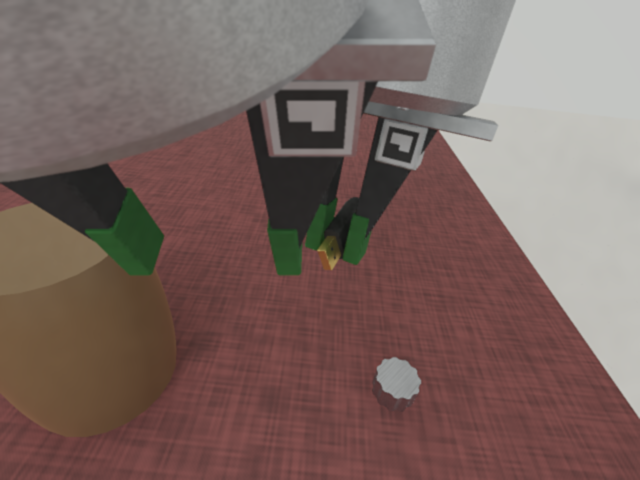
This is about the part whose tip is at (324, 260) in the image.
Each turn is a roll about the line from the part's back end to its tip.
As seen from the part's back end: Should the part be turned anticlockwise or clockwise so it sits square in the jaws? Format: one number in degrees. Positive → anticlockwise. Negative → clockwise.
21

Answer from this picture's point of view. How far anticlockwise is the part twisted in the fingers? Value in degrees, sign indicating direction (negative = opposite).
21

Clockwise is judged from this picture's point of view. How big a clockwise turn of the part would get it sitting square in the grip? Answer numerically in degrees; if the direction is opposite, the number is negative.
21

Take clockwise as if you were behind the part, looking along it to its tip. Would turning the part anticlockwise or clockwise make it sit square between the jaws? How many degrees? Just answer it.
21 degrees anticlockwise
